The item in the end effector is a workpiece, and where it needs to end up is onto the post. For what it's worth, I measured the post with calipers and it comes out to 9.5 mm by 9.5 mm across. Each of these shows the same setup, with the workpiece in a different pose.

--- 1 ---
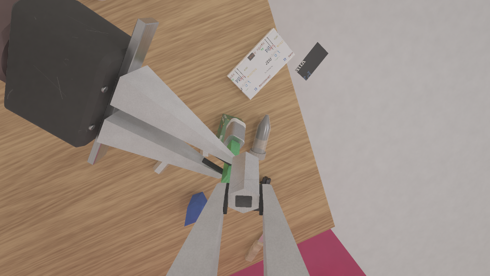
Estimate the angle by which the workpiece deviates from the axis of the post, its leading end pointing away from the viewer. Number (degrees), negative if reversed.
0
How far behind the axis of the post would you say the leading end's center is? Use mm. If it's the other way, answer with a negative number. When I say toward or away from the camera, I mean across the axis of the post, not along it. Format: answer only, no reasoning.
-21.8
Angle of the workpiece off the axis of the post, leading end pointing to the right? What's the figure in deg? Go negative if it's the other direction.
0
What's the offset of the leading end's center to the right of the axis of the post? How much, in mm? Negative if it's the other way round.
11.0
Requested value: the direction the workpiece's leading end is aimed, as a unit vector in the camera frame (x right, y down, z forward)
[0.04, -0.55, 0.84]

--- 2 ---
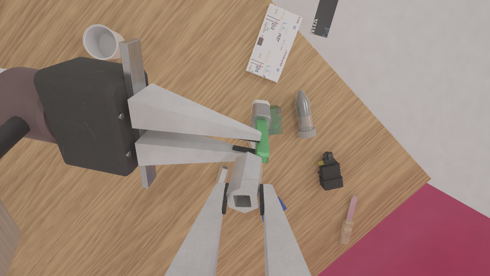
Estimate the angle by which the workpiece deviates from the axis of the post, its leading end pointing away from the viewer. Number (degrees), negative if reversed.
1
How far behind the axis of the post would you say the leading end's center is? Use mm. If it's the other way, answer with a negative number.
-1.2
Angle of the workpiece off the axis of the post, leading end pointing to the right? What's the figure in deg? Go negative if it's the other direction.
6
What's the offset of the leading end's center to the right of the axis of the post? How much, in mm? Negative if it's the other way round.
-9.5
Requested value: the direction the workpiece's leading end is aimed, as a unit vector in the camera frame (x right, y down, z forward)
[0.14, -0.53, 0.83]

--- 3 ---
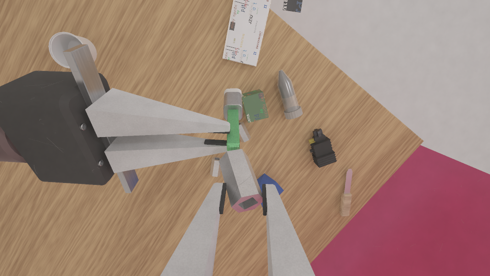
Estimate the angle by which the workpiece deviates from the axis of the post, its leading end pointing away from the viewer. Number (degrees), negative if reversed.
-10
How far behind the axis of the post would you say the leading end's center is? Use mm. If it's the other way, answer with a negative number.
0.1
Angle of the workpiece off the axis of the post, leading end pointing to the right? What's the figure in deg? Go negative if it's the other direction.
-14
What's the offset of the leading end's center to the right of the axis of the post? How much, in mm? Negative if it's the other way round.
0.0
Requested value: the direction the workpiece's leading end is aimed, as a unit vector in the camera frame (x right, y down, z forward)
[-0.28, -0.70, 0.66]

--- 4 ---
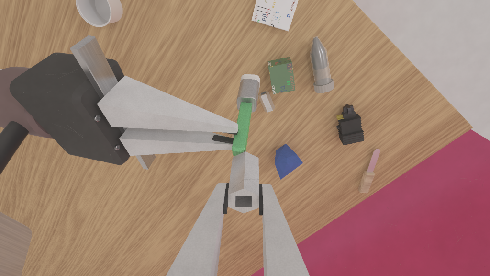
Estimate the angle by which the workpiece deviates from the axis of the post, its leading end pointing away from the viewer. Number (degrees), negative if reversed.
16
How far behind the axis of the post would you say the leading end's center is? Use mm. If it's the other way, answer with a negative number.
2.8
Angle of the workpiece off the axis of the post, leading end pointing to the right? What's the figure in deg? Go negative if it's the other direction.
-3
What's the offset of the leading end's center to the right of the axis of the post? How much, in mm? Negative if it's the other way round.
6.1
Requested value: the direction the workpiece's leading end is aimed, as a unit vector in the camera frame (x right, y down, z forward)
[0.04, -0.55, 0.84]
